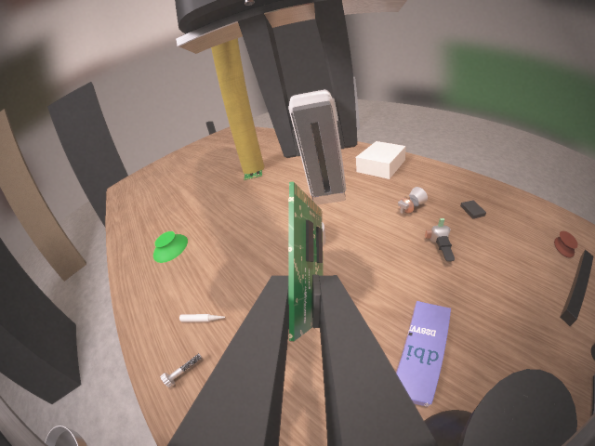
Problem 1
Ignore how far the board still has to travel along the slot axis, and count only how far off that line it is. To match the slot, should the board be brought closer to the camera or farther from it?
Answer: Closer
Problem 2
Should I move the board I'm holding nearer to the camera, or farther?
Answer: I should move it nearer.
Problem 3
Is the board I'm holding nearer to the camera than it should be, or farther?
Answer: It's farther than it should be.
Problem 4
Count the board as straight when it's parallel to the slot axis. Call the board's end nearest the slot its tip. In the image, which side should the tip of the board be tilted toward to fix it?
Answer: Left
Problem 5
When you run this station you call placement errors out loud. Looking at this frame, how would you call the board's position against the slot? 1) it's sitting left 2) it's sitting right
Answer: 1
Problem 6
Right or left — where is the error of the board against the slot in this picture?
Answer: Left
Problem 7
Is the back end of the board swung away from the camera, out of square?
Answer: Yes
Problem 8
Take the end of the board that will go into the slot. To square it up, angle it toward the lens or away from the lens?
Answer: Away from the lens
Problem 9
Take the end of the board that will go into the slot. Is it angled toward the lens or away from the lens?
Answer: Toward the lens
